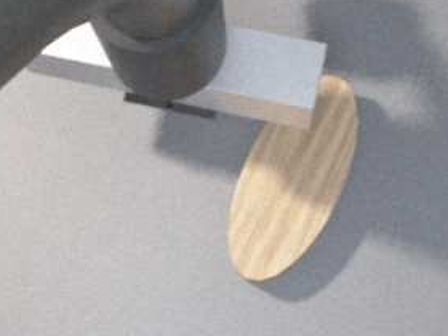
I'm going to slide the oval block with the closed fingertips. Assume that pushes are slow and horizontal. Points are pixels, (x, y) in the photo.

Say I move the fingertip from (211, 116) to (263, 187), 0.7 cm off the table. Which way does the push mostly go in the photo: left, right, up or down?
down

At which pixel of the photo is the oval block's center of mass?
(292, 181)

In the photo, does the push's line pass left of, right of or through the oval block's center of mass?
Left of it

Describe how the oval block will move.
It slides, and turns counterclockwise by about 20° (seen from above).
